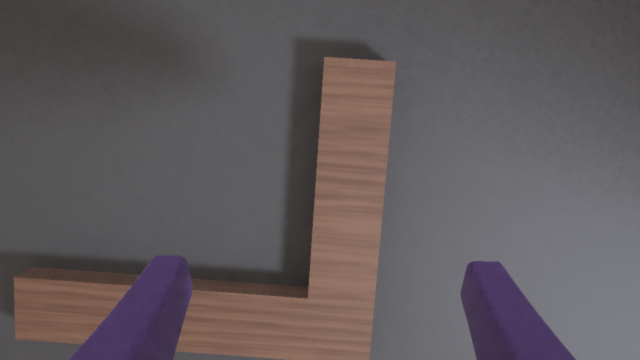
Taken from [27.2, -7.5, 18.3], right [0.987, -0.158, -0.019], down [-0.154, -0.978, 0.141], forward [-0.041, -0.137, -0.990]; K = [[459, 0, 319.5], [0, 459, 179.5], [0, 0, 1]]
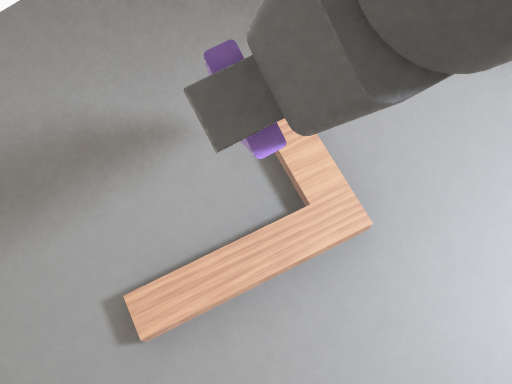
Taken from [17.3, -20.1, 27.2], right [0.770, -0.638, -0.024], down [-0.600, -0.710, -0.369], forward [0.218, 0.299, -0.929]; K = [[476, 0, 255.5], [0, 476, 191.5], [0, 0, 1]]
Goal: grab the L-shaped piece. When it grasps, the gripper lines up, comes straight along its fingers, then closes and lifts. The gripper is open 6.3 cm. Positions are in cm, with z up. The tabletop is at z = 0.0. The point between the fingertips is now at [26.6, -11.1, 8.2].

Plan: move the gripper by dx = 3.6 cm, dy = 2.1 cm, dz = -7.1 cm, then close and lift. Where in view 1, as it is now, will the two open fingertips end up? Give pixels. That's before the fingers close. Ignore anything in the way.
[328, 141] and [497, 144]

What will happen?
A finger hits the L-shaped piece on the way in.
